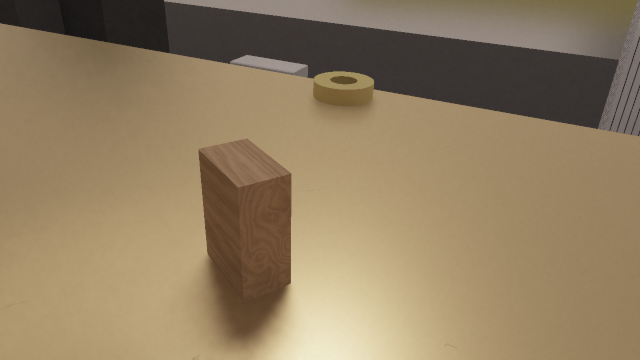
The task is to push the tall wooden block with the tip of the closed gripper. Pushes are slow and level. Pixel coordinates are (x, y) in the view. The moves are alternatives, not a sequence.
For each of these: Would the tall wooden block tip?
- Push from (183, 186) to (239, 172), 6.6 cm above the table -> Yes.
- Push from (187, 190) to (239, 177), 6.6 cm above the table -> Yes.
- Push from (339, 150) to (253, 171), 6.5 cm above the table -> Yes.
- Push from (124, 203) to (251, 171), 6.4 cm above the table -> Yes.
